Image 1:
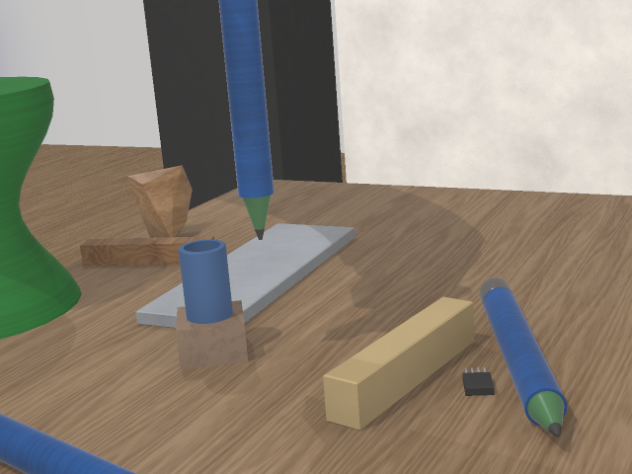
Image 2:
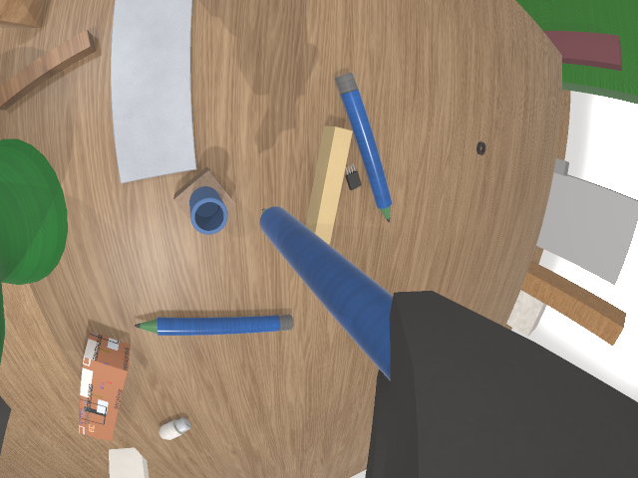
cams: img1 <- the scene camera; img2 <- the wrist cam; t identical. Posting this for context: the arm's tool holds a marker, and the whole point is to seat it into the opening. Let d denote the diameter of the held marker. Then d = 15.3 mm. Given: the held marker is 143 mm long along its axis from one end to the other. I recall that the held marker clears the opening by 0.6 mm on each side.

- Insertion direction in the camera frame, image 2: [-0.45, -0.36, 0.82]
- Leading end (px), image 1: [260, 239]
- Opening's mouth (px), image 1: [202, 246]
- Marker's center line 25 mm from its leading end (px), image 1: [255, 183]
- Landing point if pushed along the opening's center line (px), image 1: [261, 250]
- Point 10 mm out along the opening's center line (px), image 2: [211, 222]
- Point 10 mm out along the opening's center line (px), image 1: [199, 224]
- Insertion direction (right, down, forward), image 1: [0.07, 0.96, 0.28]
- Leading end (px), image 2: [263, 210]
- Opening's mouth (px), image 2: [209, 216]
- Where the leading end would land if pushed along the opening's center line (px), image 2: [261, 207]
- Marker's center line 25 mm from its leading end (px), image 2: [277, 224]
